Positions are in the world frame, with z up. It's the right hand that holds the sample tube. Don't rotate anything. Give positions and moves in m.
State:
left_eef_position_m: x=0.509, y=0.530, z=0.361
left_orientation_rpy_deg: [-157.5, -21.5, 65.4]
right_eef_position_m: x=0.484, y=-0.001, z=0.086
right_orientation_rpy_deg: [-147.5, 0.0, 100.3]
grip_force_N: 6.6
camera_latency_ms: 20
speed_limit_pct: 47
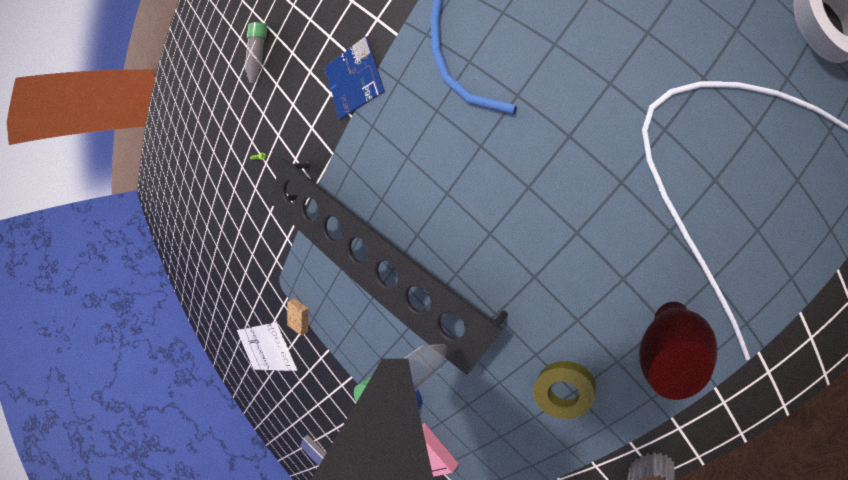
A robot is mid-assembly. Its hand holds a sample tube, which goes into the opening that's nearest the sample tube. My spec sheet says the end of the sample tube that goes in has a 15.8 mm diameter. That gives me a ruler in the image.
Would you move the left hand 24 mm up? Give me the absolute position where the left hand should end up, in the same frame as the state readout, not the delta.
x=0.509, y=0.530, z=0.385
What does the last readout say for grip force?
6.6 N
